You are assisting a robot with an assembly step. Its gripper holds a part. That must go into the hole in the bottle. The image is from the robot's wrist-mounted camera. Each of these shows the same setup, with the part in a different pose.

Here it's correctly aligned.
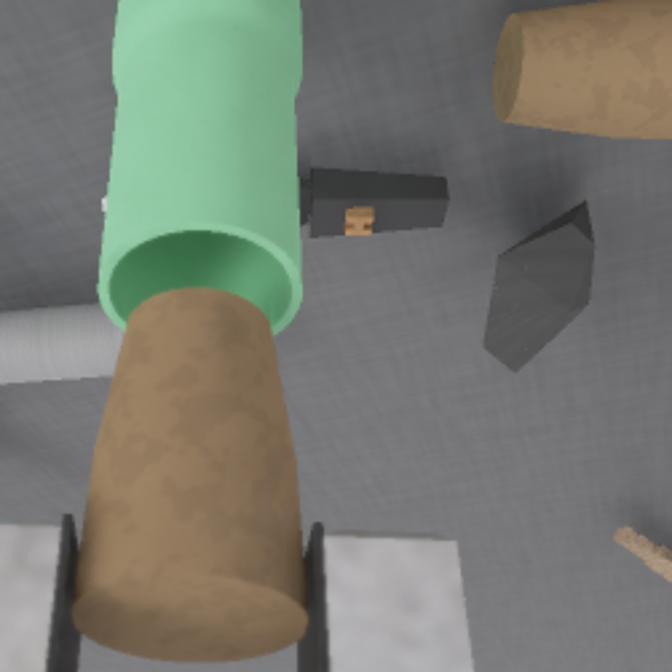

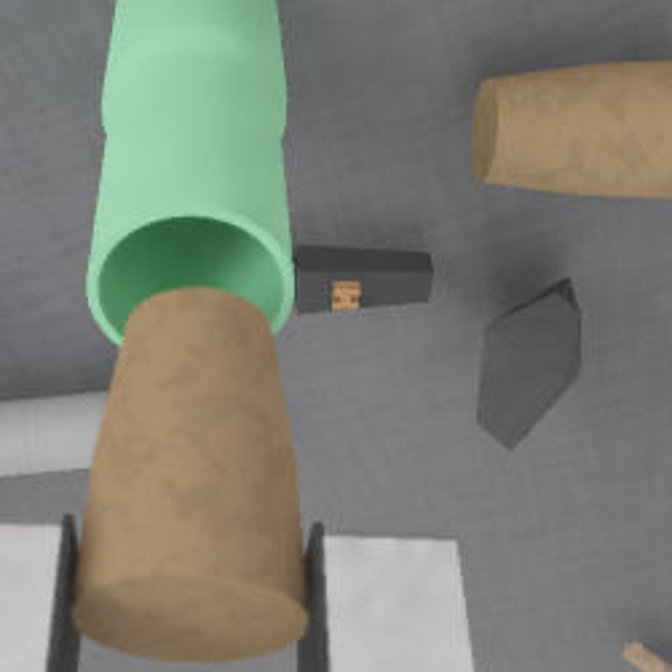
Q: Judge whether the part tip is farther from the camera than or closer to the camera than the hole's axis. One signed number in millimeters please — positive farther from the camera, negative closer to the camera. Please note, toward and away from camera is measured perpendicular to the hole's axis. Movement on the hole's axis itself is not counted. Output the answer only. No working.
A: 3

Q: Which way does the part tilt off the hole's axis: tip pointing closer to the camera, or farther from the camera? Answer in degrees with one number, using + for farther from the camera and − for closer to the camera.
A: -11

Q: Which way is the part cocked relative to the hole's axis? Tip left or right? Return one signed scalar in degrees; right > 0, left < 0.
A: 1
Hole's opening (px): (190, 293)
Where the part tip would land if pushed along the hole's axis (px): (198, 309)
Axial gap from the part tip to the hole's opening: 5 mm

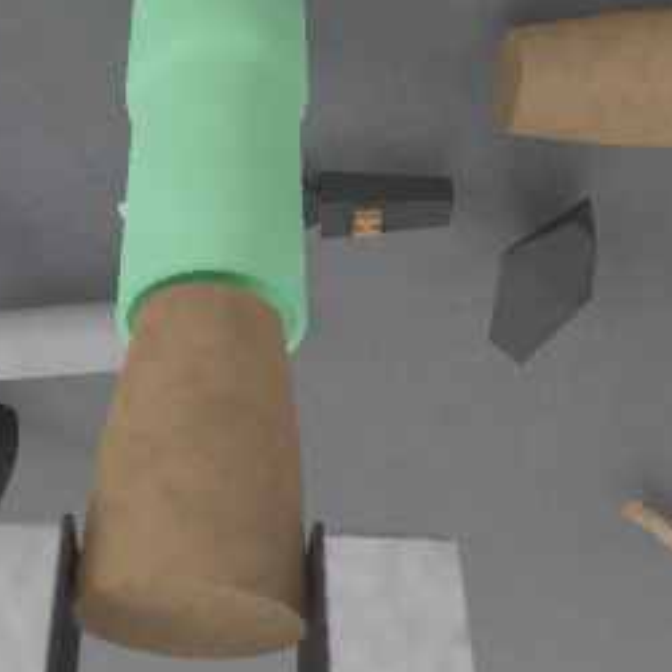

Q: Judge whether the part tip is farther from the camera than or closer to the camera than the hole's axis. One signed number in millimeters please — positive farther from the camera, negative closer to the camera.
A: -12

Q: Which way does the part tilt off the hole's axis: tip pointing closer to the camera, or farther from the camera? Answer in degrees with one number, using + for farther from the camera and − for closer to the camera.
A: -1

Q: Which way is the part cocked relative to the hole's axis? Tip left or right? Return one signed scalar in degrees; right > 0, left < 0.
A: 2
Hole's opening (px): (211, 324)
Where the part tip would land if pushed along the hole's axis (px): (211, 271)
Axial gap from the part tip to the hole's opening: 9 mm

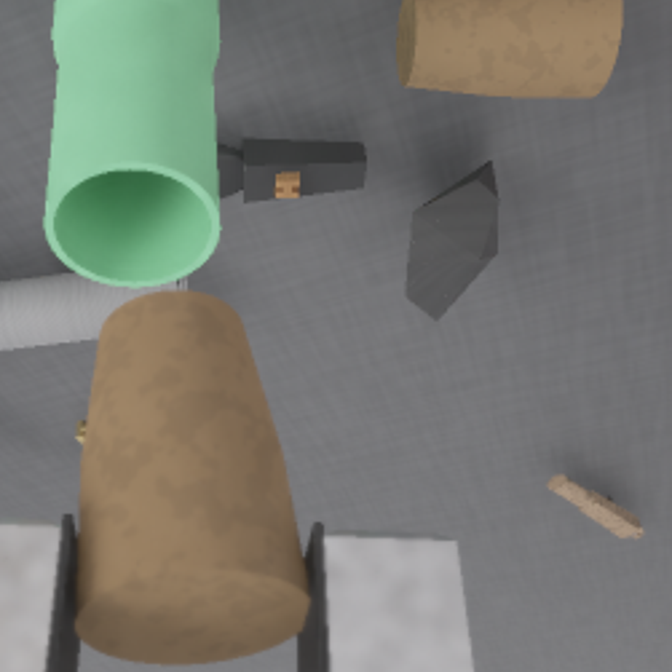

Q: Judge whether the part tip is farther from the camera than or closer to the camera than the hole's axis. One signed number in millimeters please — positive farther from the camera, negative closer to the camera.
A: -10

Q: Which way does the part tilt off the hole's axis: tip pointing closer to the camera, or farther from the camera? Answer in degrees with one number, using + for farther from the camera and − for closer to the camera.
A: 1

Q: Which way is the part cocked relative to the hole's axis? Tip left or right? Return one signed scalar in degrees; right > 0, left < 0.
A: -3
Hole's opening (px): (132, 229)
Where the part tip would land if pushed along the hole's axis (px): (170, 181)
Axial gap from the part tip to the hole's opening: 29 mm

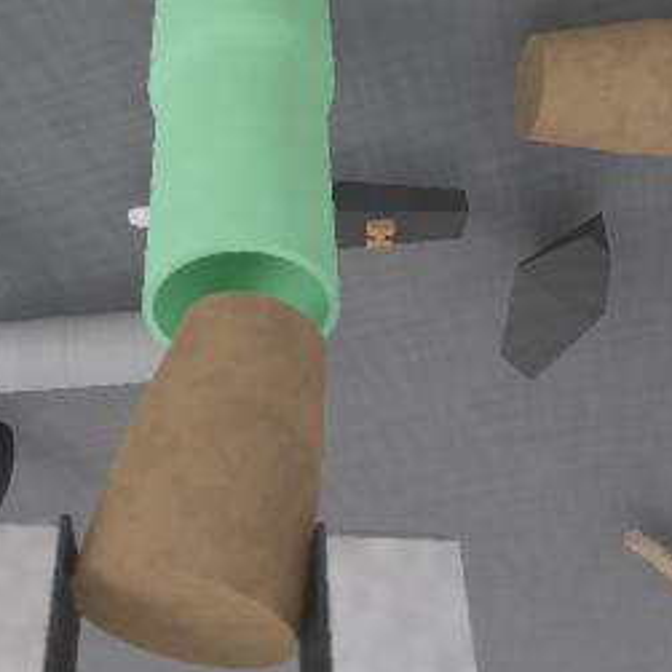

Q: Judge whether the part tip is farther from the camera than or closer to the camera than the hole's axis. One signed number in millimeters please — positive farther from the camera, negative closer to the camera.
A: -5

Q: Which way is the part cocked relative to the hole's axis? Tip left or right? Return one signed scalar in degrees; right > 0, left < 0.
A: 12
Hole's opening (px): (240, 311)
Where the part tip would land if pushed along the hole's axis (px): (252, 286)
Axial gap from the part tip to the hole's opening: 9 mm

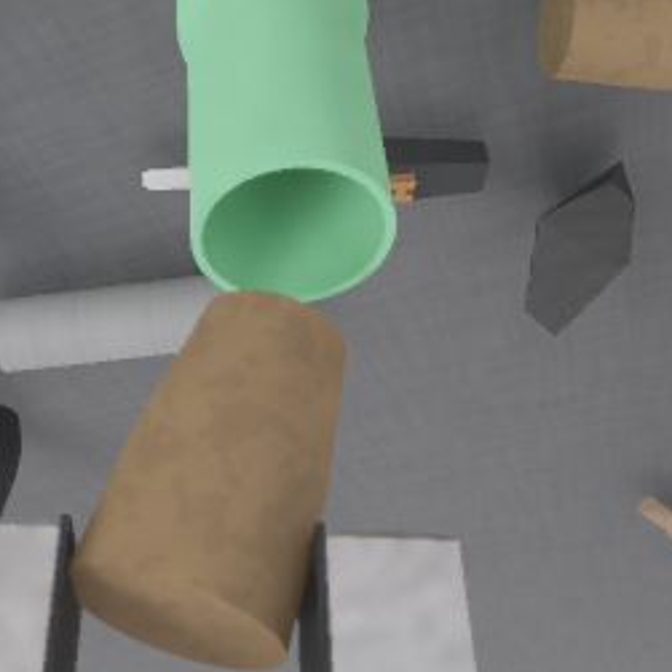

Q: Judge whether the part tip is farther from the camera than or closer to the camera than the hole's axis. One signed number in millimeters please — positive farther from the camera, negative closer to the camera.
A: 2

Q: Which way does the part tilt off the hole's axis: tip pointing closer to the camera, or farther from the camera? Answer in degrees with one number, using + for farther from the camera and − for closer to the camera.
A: -1

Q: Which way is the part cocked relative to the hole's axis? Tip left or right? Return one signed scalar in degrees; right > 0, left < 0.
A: 20
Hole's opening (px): (292, 237)
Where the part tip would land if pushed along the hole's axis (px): (266, 252)
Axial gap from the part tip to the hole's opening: 15 mm

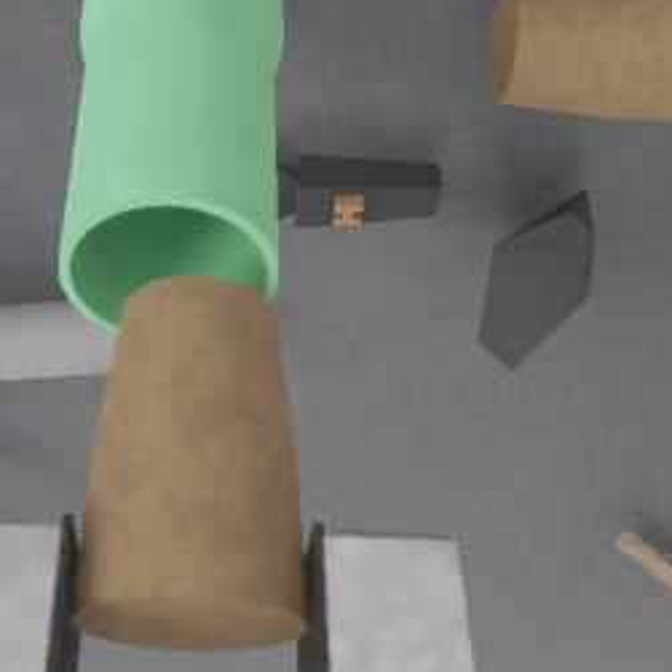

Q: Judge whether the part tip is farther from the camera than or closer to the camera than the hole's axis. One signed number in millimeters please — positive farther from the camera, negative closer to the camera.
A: 4

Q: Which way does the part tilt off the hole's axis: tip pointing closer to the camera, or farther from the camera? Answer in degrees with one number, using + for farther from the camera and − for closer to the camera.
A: -8

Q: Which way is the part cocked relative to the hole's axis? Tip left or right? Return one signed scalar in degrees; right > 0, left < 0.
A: 0
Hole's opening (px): (168, 277)
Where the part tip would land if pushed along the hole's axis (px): (198, 302)
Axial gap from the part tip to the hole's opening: 2 mm
